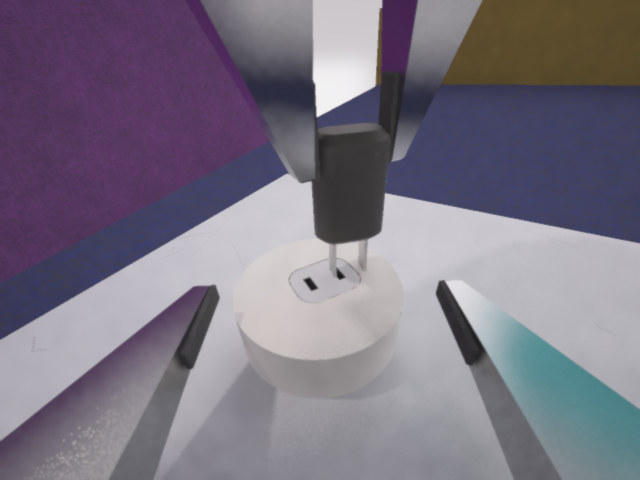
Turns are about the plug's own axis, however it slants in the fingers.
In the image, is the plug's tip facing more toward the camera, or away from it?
Away

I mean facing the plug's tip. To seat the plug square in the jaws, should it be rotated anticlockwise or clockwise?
Clockwise
